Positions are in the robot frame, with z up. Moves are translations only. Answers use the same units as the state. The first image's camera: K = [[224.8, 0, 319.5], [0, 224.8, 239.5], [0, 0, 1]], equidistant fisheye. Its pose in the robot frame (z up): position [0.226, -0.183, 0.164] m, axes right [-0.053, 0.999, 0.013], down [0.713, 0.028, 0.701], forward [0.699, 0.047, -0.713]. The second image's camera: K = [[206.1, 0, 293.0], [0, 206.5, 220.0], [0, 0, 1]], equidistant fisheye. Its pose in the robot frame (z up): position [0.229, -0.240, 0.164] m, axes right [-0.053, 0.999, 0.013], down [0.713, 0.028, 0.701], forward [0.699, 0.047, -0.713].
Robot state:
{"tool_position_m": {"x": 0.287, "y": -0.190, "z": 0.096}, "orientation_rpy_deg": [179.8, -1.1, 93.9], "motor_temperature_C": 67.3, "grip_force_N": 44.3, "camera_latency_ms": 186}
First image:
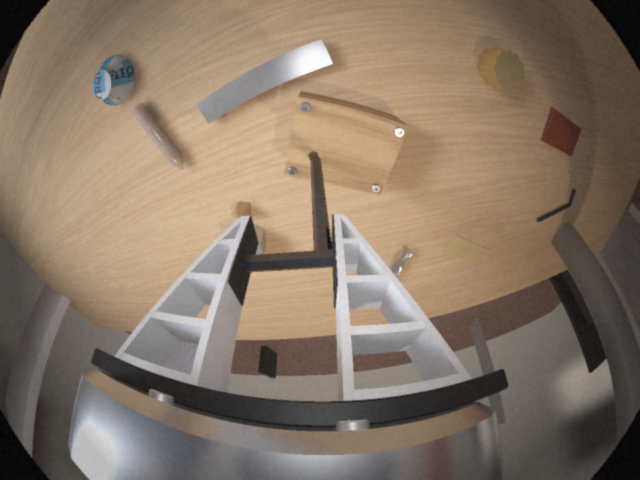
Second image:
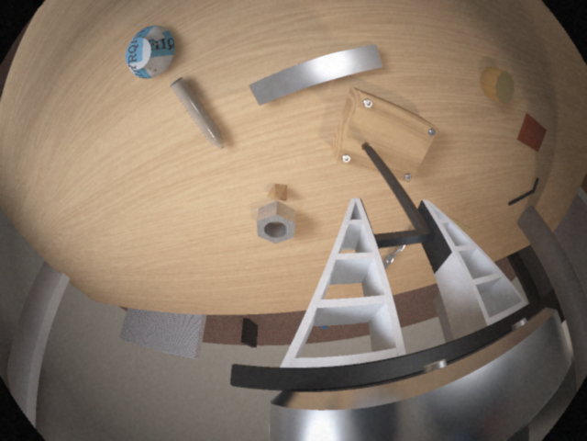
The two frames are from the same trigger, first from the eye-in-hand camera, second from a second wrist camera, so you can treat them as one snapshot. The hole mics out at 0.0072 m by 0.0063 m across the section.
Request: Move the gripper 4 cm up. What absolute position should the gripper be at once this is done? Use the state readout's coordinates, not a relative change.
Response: {"x": 0.287, "y": -0.190, "z": 0.136}

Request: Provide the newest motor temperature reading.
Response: 67.3 C

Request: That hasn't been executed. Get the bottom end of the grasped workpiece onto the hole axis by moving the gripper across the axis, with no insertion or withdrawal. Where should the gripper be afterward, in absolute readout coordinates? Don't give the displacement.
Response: {"x": 0.286, "y": -0.191, "z": 0.096}
